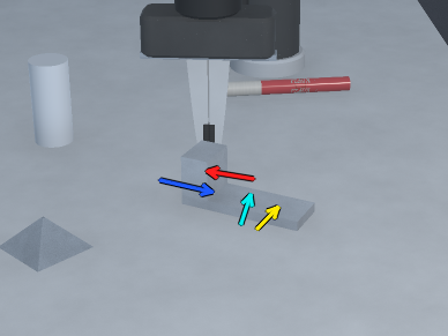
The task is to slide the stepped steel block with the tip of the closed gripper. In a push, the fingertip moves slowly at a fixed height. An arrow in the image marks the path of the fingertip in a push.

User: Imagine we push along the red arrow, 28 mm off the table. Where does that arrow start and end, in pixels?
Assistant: From (252, 178) to (207, 171)

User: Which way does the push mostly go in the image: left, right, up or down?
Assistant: left

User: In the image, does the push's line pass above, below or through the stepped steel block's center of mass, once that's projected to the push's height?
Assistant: Through it

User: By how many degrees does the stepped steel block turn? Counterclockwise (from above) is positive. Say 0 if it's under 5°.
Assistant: 0
